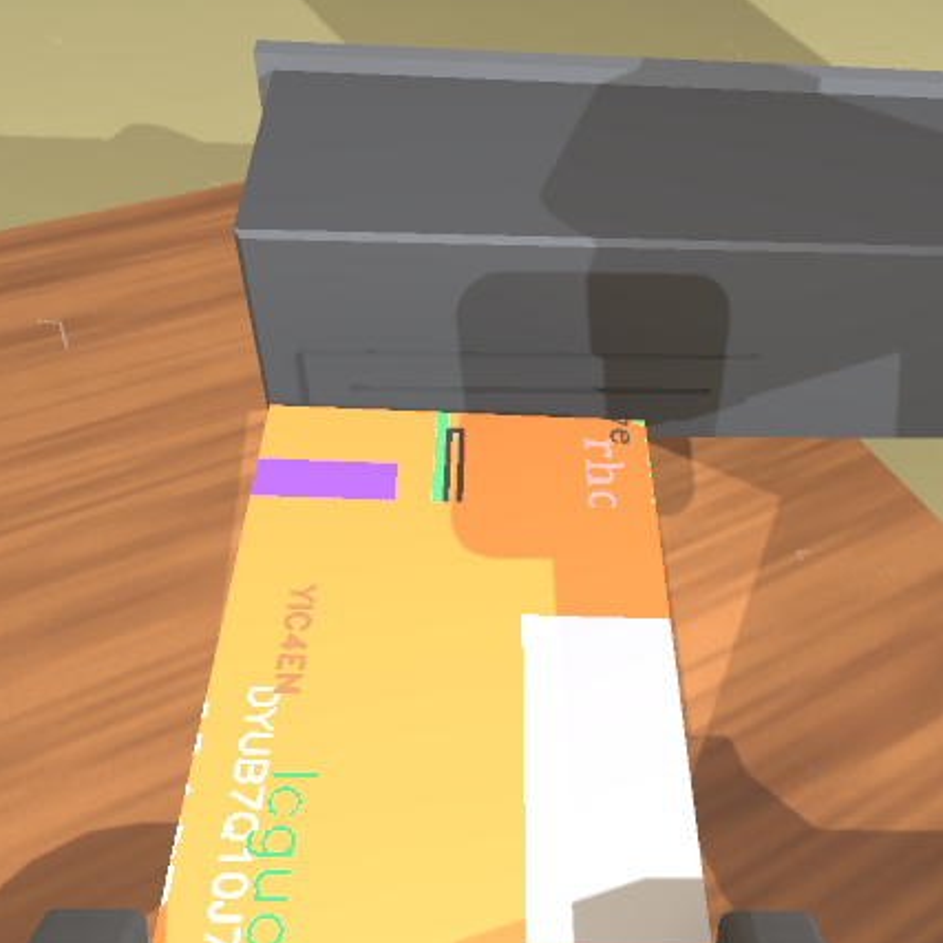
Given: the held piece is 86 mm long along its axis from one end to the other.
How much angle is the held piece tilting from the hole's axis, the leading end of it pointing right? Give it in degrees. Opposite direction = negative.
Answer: 3.2
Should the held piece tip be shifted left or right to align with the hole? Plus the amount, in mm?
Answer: right, 11 mm
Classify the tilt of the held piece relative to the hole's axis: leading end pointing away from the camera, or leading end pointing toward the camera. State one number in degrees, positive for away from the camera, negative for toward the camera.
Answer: -2.9
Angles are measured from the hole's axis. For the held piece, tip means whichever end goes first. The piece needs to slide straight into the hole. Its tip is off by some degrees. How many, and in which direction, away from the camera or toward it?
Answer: 2.9 degrees, toward the camera.
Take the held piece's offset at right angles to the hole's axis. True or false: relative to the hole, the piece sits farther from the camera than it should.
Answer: False
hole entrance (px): (534, 390)
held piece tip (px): (459, 414)
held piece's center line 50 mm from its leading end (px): (445, 764)
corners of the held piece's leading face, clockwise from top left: (279, 404), (635, 419), (633, 423), (280, 408)
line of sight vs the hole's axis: 45.9°
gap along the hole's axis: 5 mm
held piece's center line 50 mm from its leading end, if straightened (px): (469, 755)
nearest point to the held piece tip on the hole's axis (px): (537, 414)
